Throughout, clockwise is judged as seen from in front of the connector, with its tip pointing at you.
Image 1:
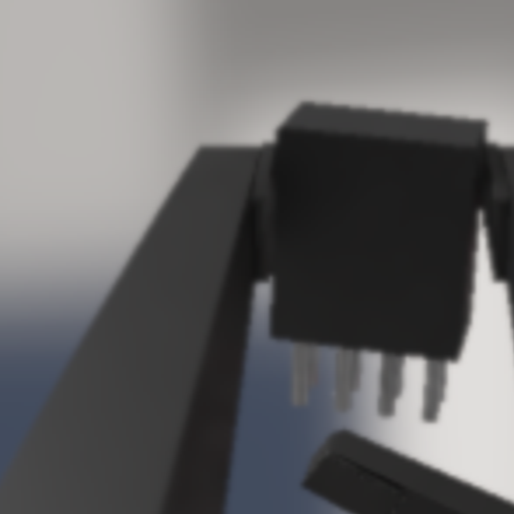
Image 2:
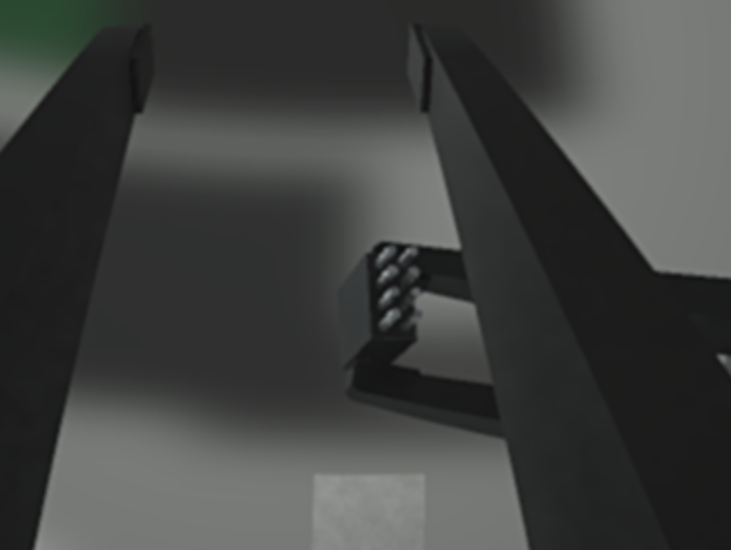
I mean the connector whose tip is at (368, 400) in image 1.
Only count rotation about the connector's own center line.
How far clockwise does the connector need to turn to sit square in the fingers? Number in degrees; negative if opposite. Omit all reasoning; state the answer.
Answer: 11
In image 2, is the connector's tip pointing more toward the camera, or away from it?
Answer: toward
